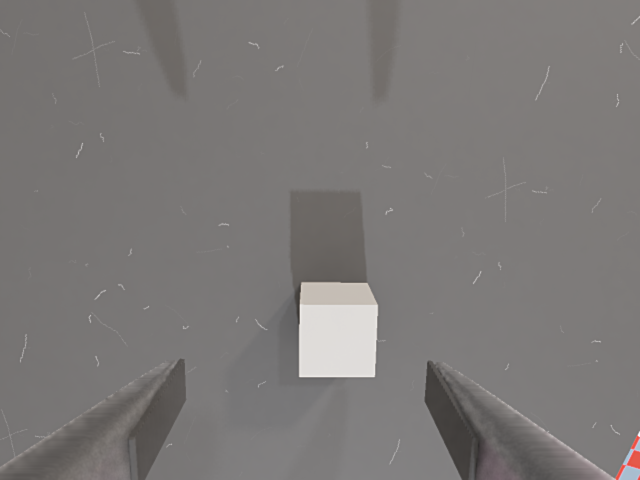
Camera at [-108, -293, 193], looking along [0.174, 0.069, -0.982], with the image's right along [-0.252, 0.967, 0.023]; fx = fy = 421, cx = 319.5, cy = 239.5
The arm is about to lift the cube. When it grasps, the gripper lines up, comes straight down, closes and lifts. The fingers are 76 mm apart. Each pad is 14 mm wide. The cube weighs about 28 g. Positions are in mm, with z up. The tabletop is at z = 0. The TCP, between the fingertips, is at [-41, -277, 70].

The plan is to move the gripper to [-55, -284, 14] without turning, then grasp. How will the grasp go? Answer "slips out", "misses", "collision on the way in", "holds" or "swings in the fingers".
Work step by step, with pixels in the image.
Open fingertips: [211, 282] and [383, 284]
Their height above the table: 14 mm
Way in: clear.
The fingers overlap it by 18 mm from their tips.
They meet a corner or a slope.
That's too steep for friction to hold.
Answer: slips out
